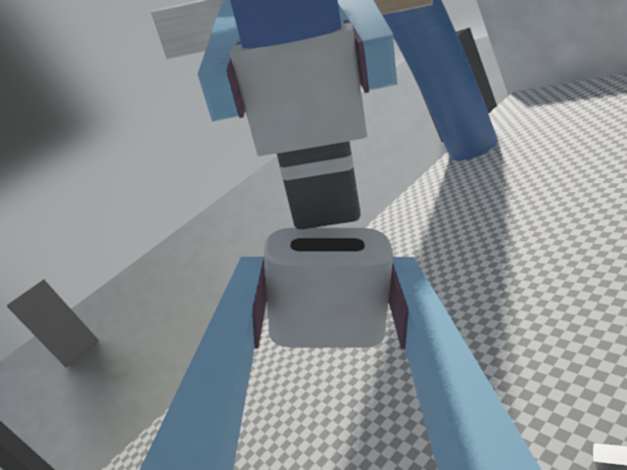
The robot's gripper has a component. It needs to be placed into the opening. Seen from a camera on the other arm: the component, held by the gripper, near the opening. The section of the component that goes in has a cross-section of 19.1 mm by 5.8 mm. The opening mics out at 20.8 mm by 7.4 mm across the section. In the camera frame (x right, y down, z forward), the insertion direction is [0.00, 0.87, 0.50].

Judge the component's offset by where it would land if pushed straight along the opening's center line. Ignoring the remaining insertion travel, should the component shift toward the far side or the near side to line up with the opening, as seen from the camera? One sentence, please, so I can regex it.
It should shift toward the near side.
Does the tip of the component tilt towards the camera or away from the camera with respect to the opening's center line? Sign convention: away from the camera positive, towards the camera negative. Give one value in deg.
2.9
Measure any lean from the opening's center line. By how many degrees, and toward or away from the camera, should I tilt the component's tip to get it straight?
2.9 degrees, toward the camera.
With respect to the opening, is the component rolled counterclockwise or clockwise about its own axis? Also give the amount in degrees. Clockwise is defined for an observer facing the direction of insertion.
clockwise, 0.9°
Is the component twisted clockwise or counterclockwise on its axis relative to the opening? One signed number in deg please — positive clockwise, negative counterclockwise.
0.9
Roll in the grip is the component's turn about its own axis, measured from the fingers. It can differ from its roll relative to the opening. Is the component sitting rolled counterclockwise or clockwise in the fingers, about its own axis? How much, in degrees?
clockwise, 3.4°
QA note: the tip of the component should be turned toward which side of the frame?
Left
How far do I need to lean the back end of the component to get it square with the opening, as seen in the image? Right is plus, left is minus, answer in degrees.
10.4°
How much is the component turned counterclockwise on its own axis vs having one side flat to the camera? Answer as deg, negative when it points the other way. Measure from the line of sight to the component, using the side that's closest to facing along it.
-5.0
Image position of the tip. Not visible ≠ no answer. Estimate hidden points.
[327, 220]
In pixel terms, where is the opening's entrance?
[327, 244]
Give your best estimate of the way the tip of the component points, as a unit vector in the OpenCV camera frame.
[0.18, 0.83, 0.53]
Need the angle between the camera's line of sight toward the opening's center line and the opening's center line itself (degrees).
59.1°
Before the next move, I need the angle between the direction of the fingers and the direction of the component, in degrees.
90.0°
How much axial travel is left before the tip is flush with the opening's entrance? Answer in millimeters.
5.0 mm
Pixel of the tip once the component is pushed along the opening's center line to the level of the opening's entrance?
[327, 236]
